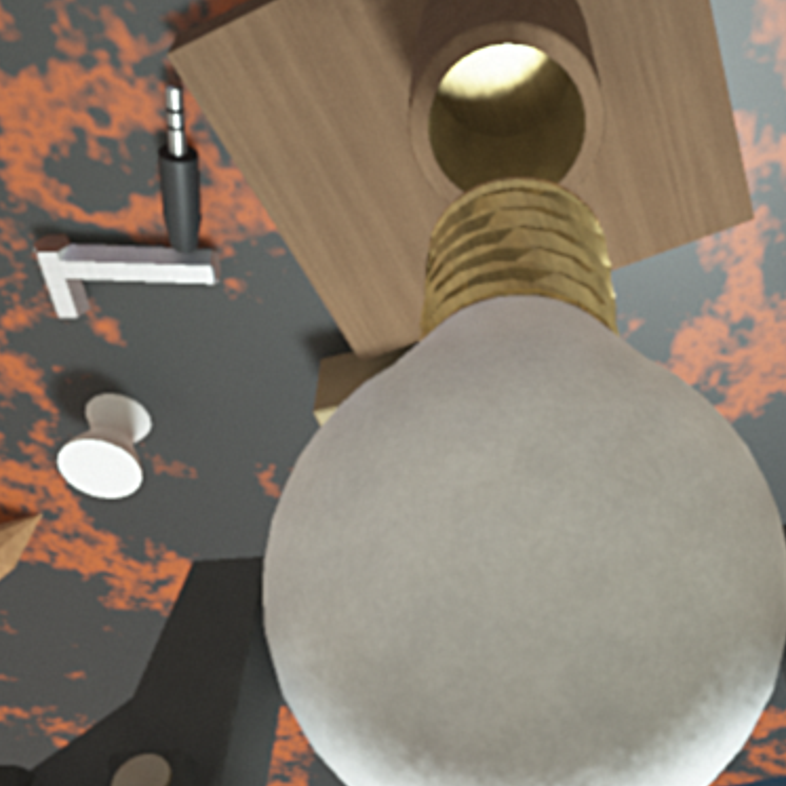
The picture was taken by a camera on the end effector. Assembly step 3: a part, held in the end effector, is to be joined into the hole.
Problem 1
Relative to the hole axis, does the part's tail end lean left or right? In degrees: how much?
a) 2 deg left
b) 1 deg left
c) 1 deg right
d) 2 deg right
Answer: a

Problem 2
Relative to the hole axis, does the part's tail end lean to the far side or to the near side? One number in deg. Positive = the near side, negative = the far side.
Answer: -4

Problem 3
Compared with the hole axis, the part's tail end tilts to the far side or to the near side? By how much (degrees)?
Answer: 4 deg to the far side

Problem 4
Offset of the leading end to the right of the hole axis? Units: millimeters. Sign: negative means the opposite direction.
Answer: 0.0

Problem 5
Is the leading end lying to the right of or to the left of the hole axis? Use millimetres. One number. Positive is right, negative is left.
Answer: 0.0
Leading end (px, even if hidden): [516, 255]
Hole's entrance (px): [506, 129]
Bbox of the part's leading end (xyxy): [433, 178, 600, 322]
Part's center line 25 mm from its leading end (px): [519, 376]
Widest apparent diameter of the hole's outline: 160 px
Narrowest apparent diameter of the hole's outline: 155 px
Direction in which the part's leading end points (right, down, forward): [0.01, -0.80, 0.60]
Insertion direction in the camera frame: [-0.02, -0.76, 0.65]

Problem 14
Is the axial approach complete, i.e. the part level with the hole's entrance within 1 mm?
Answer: No
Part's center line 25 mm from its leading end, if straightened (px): [525, 366]
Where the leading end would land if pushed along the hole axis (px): [506, 129]
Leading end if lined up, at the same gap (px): [516, 255]
